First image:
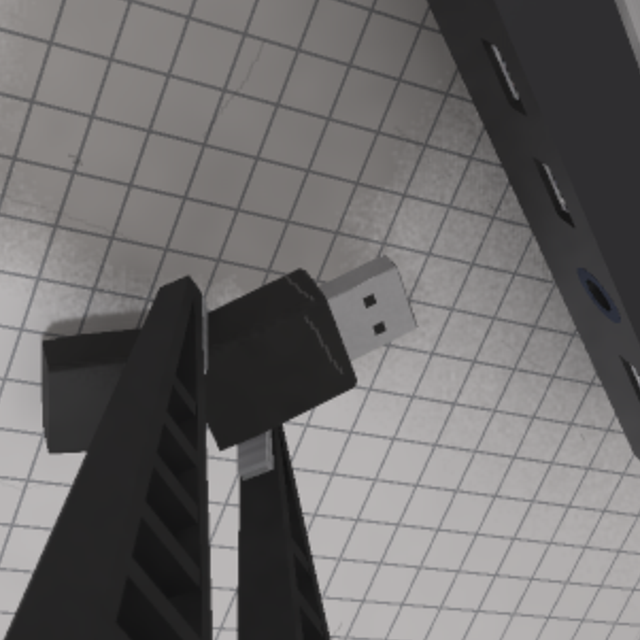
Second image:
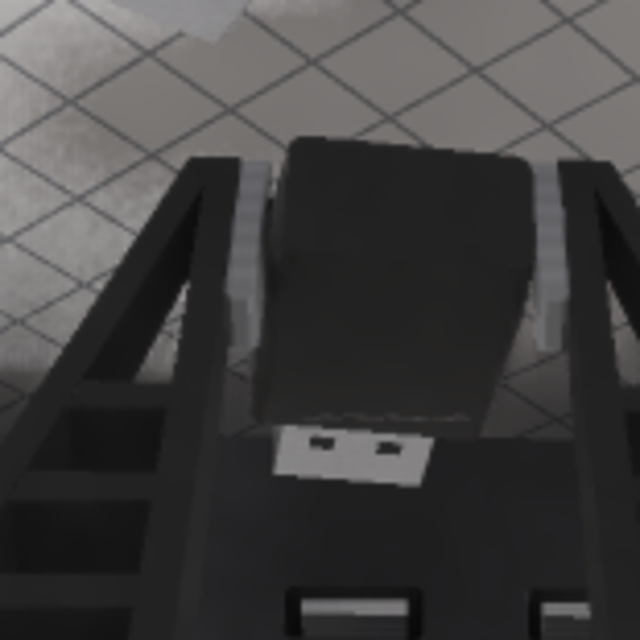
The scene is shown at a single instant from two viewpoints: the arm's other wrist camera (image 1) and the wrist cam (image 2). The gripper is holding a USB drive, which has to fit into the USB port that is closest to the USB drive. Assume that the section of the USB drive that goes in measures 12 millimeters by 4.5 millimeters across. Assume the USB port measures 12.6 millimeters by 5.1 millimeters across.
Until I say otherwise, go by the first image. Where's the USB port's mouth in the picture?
(554, 192)
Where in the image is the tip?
(401, 290)
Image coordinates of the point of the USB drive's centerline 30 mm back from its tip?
(223, 379)
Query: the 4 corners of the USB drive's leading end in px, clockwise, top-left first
(385, 252), (397, 266), (418, 328), (405, 313)
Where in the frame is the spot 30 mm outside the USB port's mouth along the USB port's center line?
(388, 299)
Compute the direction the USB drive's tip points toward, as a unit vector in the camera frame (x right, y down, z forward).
[0.90, -0.42, 0.11]
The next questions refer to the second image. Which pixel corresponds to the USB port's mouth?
(353, 612)
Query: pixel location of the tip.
(347, 456)
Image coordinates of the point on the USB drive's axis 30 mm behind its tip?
(400, 242)
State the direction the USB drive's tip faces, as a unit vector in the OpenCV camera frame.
[-0.14, 0.64, 0.75]
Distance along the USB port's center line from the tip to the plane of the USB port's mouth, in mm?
27.6 mm
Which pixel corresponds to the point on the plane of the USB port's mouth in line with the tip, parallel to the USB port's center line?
(353, 612)
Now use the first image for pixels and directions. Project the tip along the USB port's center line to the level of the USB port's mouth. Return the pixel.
(554, 193)
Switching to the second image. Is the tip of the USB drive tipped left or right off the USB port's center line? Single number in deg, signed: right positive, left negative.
-8
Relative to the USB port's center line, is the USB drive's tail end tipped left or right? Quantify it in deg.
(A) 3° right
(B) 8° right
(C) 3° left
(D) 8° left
B
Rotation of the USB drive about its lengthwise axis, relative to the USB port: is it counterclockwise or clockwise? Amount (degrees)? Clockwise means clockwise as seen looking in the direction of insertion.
0°
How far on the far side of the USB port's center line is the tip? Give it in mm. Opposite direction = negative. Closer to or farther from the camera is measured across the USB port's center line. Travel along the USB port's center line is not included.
0.0
